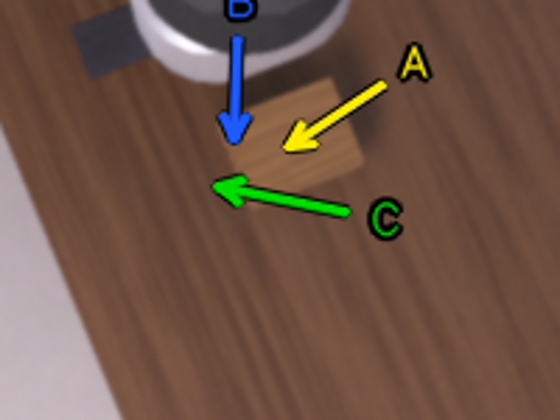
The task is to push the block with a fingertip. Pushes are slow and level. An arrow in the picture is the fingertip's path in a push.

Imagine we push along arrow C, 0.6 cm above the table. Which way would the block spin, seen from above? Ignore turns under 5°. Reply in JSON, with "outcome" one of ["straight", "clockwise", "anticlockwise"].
{"outcome": "clockwise"}
